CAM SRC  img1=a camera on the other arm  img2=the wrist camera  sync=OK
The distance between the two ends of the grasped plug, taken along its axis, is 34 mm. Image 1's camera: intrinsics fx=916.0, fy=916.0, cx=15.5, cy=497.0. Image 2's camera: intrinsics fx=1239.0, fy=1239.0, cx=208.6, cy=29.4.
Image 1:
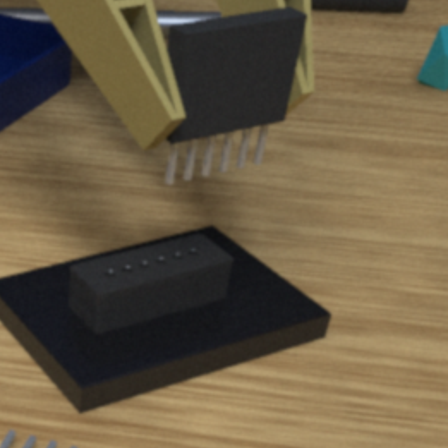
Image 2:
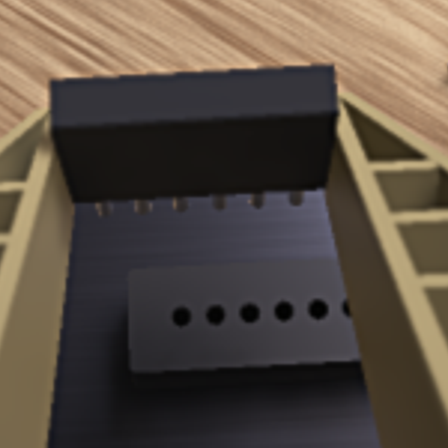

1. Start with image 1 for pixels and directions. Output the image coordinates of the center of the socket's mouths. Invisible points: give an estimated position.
(152, 262)
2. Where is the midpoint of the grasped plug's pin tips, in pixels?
(214, 172)
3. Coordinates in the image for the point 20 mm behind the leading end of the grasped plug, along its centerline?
(228, 85)
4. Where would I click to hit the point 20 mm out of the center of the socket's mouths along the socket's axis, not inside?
(161, 189)
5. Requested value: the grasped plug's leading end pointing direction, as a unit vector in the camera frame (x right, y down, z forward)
[-0.01, 0.72, 0.69]
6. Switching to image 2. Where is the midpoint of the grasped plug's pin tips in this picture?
(200, 204)
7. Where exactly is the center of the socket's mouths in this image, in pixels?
(266, 312)
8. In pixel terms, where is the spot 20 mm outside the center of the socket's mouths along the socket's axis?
(270, 271)
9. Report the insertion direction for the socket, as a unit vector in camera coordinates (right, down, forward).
[0.01, 0.48, 0.88]
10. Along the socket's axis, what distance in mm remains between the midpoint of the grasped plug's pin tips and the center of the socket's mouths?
26 mm
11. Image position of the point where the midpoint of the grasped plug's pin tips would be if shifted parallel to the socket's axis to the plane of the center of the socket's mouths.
(203, 264)
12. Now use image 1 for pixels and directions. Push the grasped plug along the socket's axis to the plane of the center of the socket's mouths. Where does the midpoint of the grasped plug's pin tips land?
(198, 269)
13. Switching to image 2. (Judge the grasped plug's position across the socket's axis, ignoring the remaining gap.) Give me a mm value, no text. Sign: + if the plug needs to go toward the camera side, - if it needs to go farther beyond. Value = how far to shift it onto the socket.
7
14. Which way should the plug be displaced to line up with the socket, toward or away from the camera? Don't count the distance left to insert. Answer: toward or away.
toward
